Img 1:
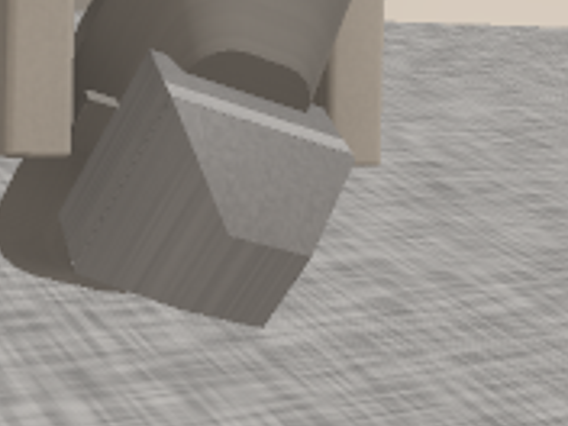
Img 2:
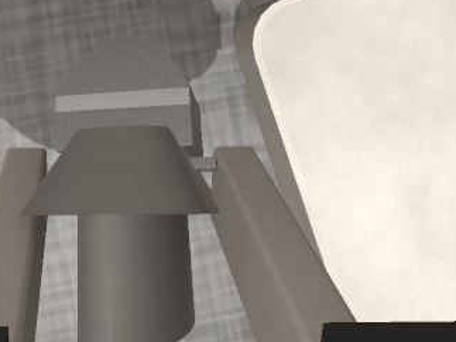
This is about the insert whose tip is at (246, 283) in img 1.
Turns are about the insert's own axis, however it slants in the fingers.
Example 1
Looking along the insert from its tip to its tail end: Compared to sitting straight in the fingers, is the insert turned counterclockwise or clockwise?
clockwise
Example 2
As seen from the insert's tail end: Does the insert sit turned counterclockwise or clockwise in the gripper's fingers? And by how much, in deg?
counterclockwise, 16°
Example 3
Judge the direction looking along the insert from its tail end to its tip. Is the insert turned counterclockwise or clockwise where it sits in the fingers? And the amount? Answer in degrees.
counterclockwise, 16°
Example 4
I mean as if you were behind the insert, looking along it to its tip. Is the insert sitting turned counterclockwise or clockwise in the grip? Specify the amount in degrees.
counterclockwise, 16°
